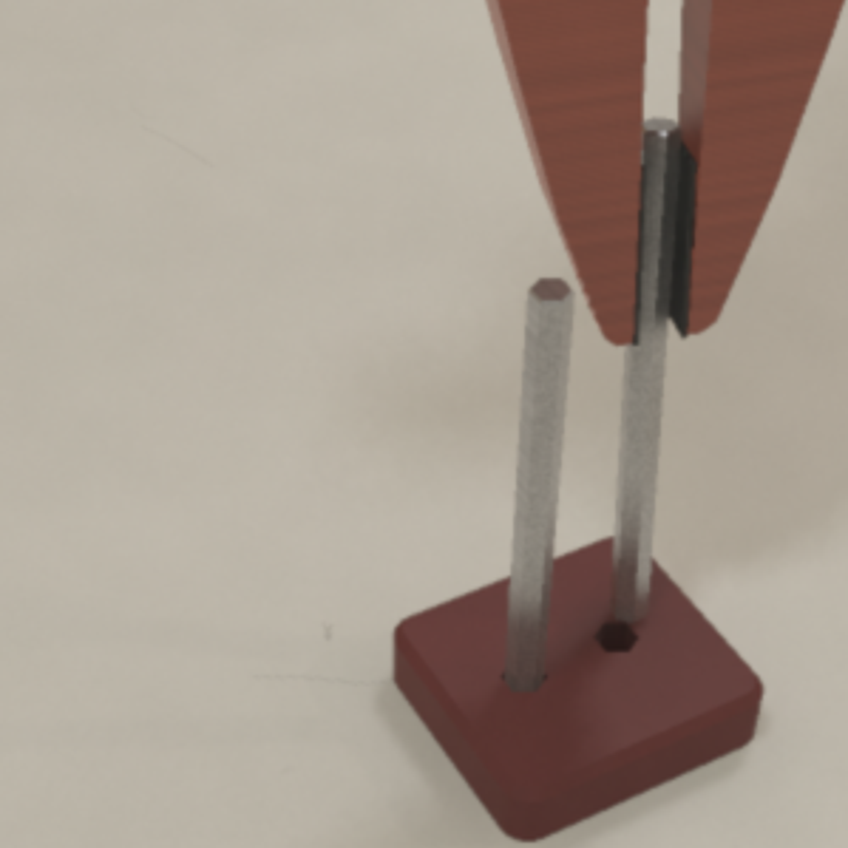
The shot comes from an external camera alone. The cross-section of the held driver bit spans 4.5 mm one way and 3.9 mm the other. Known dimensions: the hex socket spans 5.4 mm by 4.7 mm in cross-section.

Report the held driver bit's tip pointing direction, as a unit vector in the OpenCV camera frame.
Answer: [0.00, 0.79, 0.62]
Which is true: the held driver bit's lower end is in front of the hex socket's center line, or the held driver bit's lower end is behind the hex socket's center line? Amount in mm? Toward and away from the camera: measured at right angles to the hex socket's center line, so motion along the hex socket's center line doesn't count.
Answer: 4 mm behind
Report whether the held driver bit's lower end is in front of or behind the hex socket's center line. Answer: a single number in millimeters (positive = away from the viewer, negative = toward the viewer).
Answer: +4
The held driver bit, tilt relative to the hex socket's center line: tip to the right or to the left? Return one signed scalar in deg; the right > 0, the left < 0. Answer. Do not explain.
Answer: +3
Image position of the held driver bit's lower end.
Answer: [628, 613]
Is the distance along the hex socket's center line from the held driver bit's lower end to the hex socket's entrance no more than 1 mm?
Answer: yes
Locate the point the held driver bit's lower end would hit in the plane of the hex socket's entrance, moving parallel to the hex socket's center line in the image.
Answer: [628, 616]
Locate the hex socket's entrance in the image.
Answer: [616, 637]
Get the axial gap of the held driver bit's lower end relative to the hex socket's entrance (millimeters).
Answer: 0
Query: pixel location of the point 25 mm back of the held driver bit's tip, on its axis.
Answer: [640, 430]
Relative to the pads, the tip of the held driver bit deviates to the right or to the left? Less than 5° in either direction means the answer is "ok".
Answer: ok
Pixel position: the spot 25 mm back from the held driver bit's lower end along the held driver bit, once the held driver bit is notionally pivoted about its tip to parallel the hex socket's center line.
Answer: [648, 454]
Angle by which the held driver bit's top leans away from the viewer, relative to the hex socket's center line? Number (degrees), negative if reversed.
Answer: +10
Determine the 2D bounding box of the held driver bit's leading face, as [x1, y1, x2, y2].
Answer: [610, 602, 646, 624]
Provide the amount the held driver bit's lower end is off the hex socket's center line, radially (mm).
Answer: 4
